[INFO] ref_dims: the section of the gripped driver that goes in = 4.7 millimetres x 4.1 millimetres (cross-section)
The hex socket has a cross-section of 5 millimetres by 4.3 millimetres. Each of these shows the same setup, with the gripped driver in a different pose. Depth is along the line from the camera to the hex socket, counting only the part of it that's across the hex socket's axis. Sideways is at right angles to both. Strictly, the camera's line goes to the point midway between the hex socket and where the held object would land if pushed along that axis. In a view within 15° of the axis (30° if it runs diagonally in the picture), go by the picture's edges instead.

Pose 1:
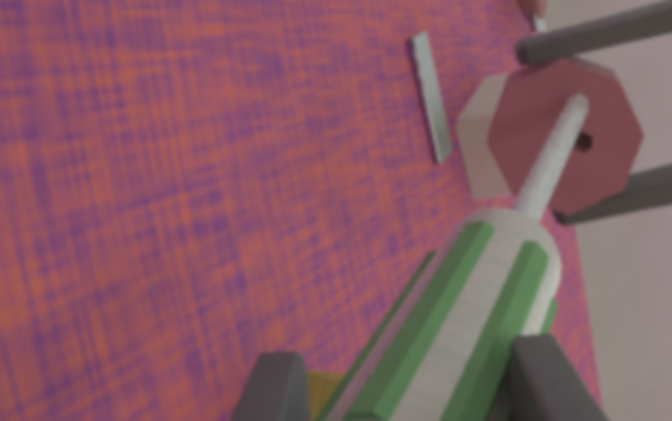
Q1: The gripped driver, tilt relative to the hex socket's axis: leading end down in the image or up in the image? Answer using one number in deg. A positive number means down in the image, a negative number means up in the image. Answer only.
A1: -5
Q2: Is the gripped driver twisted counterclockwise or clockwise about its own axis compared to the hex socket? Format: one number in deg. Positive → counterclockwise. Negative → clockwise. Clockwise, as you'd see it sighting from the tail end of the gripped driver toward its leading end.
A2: 0
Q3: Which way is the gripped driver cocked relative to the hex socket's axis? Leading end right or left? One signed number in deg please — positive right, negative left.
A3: 10
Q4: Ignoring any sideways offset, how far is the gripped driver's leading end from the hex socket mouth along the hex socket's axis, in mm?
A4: Unclear when looking along the axis: roughly 0 to 17 mm. A look from the side would help.

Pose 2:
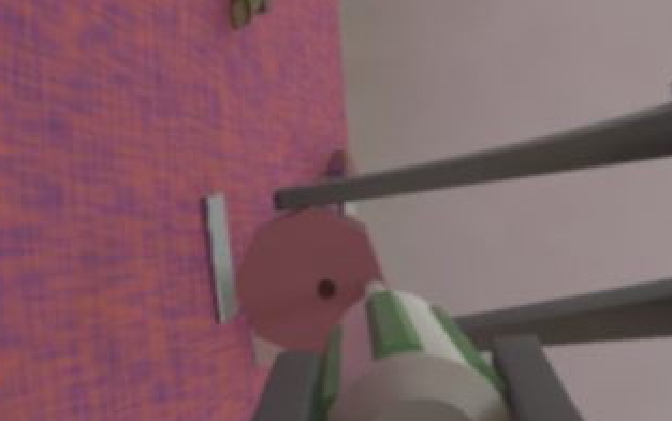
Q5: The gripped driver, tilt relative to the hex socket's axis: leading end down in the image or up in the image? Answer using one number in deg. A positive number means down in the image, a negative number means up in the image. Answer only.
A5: 4
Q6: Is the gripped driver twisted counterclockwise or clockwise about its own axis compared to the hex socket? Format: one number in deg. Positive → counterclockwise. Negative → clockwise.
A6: 6
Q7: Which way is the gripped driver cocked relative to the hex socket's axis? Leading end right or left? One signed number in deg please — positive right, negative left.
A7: -2
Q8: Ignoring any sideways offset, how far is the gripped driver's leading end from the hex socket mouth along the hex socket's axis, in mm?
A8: Unclear when looking along the axis: roughly 0 to 16 mm. A look from the side would help.

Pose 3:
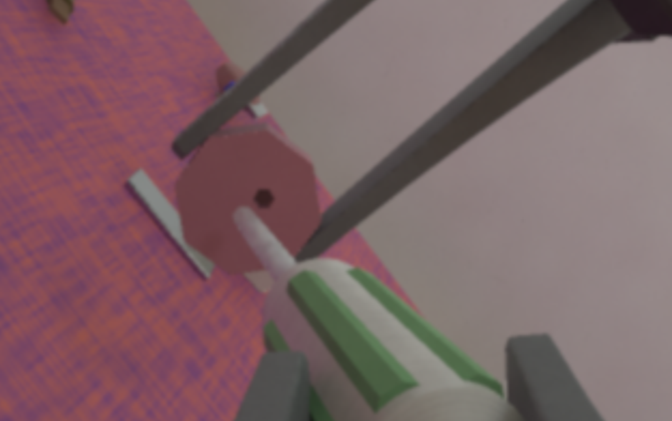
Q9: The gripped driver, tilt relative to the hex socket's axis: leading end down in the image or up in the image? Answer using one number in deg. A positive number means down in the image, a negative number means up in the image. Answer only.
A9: 2
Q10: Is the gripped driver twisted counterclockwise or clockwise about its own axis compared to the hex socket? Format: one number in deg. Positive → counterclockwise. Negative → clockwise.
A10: -8
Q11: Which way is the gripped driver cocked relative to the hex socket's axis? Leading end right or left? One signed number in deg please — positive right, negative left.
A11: -8
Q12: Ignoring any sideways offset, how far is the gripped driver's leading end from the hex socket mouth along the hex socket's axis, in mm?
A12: Unclear when looking along the axis: roughly 1 to 24 mm. A look from the side would help.

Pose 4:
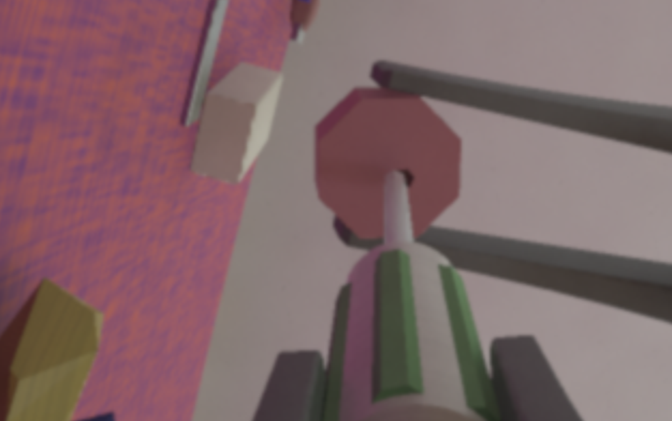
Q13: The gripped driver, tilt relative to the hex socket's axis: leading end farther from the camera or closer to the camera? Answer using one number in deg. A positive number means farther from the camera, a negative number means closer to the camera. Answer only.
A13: 7
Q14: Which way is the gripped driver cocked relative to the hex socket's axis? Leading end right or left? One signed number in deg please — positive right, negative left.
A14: 4
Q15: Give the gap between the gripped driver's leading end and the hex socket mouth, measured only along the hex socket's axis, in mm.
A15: 2.7 mm

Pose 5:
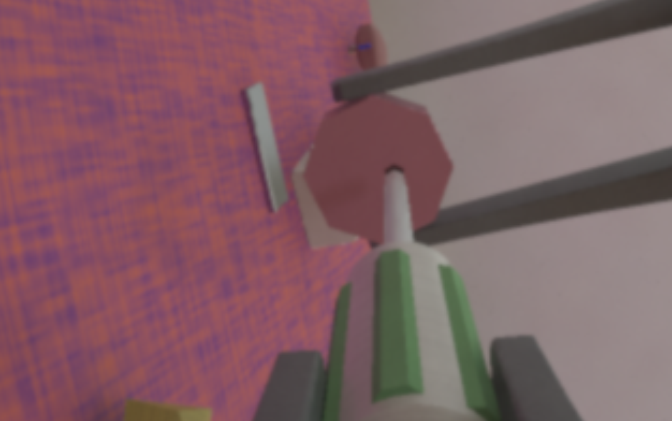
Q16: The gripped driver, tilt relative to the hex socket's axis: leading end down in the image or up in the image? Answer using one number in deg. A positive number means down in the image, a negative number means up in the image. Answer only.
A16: 0
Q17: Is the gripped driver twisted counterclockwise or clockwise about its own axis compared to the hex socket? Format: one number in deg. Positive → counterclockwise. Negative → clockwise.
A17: 0
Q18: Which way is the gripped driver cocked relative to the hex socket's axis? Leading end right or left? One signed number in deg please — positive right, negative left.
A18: 0
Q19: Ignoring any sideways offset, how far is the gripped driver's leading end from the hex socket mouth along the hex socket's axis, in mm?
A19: Unclear when looking along the axis: roughly 0 to 22 mm. A look from the side would help.

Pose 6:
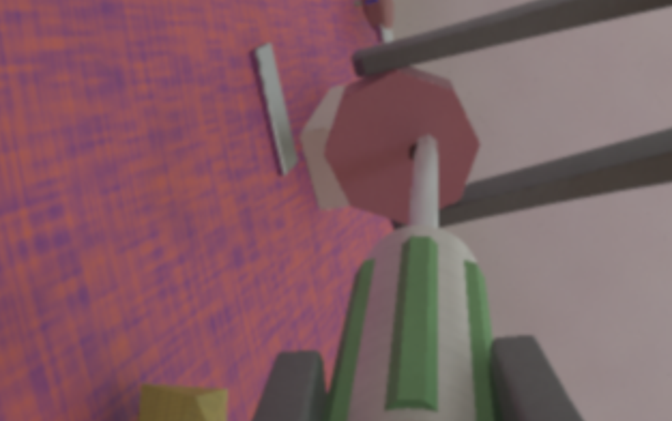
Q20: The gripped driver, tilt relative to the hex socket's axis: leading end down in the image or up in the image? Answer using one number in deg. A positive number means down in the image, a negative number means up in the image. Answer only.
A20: 0
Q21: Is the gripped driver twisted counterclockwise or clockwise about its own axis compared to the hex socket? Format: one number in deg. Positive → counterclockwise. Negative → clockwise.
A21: -12
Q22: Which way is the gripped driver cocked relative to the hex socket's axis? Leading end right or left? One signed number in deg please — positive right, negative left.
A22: 3
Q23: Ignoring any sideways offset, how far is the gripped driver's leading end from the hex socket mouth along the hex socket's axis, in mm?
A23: Unclear when looking along the axis: roughly 0 to 15 mm. A look from the side would help.

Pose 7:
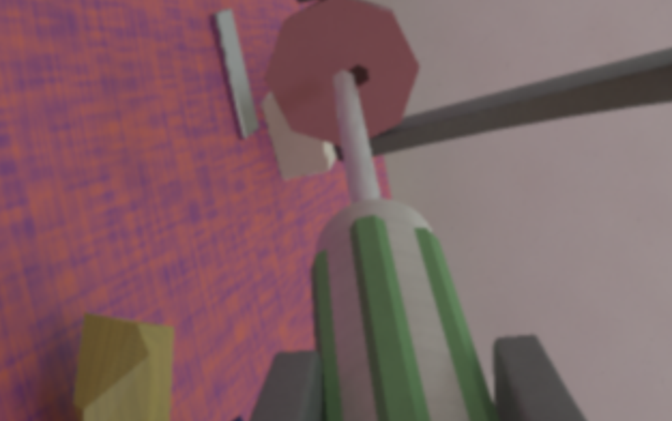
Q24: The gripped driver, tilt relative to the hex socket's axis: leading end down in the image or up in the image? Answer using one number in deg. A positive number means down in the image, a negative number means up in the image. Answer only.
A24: -8
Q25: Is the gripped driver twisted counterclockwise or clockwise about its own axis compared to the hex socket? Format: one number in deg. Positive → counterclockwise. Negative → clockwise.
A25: 1
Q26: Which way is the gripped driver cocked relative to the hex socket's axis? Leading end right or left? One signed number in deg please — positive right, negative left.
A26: -4
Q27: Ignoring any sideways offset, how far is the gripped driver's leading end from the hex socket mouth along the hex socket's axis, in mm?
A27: Unclear when looking along the axis: roughly 0 to 21 mm. A look from the side would help.

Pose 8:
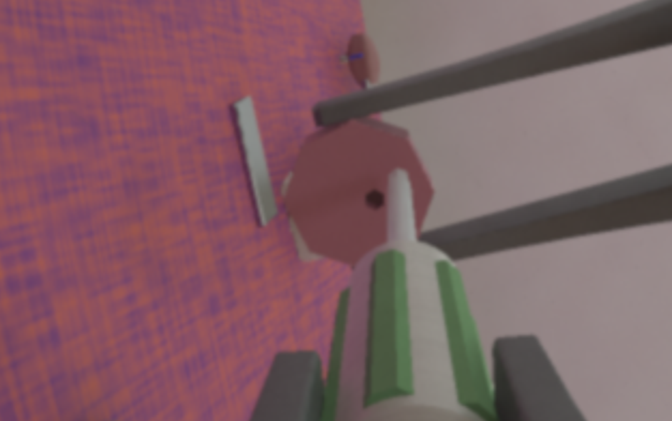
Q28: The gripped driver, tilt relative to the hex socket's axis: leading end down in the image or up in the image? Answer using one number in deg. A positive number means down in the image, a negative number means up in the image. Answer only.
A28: 0
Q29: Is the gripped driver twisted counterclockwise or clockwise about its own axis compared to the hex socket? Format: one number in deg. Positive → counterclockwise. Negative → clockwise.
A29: 6
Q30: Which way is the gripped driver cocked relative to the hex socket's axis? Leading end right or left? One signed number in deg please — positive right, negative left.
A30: 0
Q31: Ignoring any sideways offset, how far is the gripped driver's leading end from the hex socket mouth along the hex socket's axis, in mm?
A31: Unclear when looking along the axis: roughly 0 to 21 mm. A look from the side would help.
